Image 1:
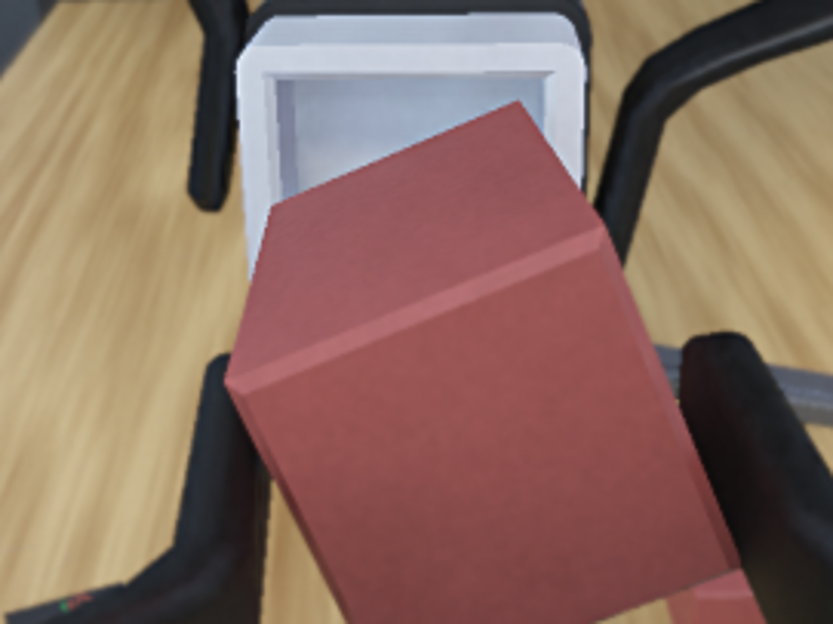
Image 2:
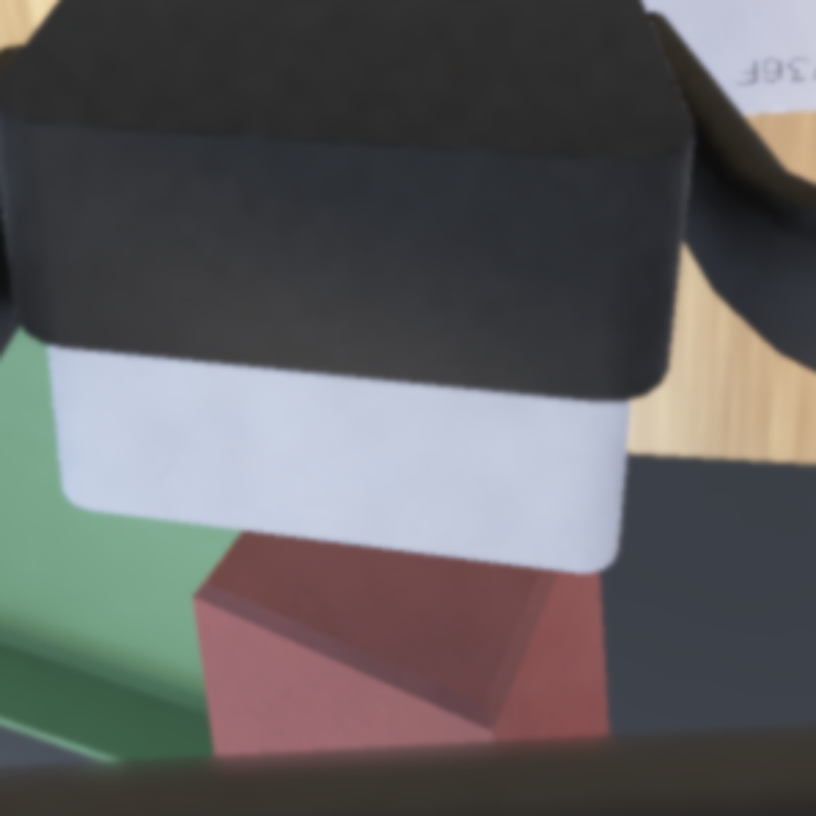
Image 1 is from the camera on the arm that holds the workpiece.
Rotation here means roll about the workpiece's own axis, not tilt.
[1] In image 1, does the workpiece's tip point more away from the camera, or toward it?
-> Away
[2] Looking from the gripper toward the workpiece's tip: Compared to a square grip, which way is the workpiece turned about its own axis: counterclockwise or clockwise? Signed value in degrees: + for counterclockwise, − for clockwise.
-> +21
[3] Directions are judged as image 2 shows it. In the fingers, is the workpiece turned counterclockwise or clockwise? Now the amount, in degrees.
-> Clockwise, 21°
